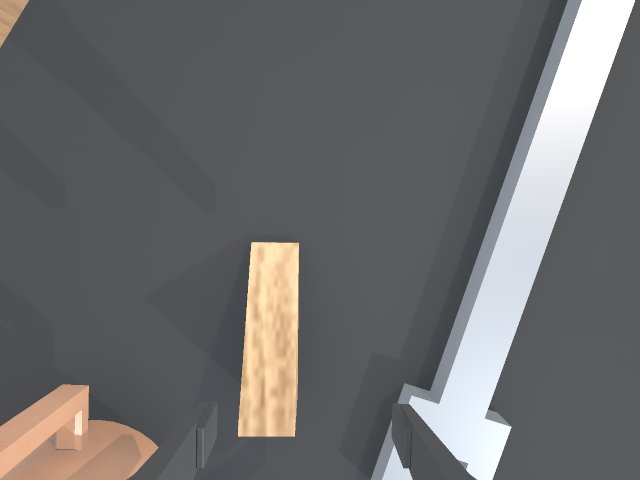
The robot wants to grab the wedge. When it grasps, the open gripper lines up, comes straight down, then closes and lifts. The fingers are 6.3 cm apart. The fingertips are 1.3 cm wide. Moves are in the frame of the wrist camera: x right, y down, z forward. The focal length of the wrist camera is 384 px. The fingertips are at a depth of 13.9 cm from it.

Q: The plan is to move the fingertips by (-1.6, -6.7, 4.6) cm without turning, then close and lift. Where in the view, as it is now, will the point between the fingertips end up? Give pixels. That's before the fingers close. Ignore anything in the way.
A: (275, 236)

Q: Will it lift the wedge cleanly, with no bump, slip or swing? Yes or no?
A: No

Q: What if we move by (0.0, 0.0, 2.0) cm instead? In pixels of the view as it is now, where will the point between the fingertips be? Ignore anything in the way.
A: (307, 396)

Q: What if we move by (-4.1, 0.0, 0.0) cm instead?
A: (191, 419)

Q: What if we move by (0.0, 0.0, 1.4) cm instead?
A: (306, 402)

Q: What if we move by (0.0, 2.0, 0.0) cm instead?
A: (305, 475)
